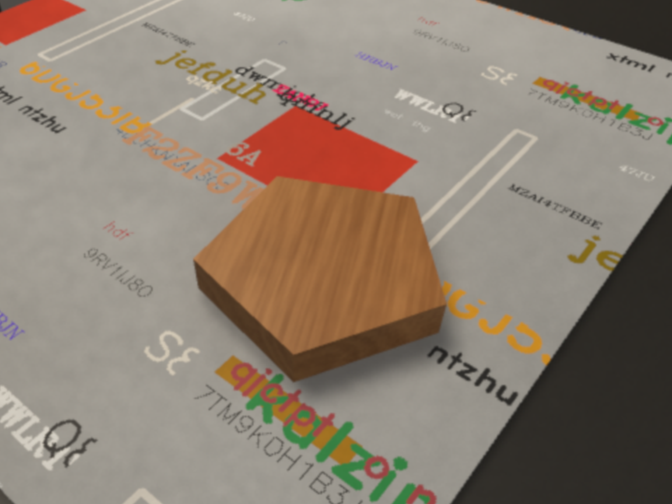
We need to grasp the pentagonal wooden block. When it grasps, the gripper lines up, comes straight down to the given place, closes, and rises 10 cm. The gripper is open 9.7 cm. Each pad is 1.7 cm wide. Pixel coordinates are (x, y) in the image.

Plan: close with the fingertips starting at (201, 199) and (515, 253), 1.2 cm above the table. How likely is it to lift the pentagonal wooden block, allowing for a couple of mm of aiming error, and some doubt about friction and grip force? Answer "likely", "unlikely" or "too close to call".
too close to call
